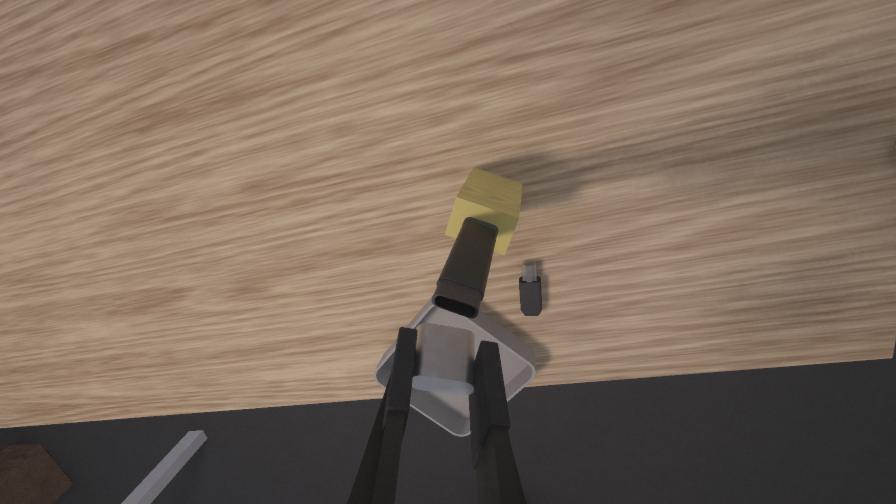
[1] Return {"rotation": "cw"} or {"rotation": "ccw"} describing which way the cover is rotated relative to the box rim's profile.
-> {"rotation": "ccw"}
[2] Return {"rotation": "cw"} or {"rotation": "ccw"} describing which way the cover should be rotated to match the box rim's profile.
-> {"rotation": "cw"}
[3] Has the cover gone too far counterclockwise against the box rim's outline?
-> Yes
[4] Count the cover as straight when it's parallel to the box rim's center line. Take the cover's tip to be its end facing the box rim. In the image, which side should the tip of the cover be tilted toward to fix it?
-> Right
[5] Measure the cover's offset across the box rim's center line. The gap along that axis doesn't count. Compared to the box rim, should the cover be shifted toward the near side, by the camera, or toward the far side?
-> Toward the near side, 7.7 mm.
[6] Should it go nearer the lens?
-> Yes
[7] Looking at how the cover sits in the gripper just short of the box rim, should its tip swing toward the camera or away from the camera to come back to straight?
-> Its tip should swing 16° away from the camera.
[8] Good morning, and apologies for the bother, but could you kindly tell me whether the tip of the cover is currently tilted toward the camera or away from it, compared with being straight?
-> Toward
